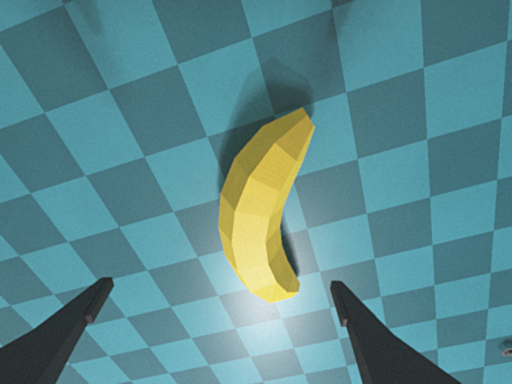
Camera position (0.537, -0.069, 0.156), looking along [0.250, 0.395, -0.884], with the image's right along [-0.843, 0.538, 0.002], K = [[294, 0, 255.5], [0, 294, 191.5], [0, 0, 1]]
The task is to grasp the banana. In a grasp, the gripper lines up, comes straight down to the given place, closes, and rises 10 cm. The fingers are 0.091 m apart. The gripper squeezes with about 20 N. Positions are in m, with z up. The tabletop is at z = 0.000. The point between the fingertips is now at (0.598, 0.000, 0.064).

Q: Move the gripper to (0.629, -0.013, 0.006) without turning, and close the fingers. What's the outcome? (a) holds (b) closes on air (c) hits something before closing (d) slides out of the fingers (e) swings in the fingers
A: c
